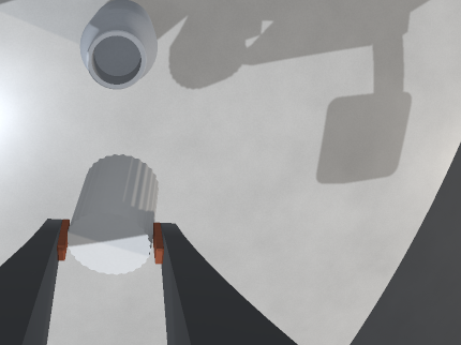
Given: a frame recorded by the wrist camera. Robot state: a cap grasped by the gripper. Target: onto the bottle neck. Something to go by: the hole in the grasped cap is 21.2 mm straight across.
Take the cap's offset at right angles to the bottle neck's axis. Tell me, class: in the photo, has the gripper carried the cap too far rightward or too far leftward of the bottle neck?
It has carried it too far rightward.
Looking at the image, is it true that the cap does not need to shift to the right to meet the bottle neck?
Yes
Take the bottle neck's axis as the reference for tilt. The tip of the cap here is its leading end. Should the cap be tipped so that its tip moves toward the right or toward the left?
Its tip should move toward the left.
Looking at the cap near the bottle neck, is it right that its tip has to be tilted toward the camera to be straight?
No
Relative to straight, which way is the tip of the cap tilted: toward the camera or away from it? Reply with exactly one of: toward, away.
toward
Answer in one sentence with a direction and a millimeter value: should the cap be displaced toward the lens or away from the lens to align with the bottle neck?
It should be displaced 43.1 mm toward the lens.
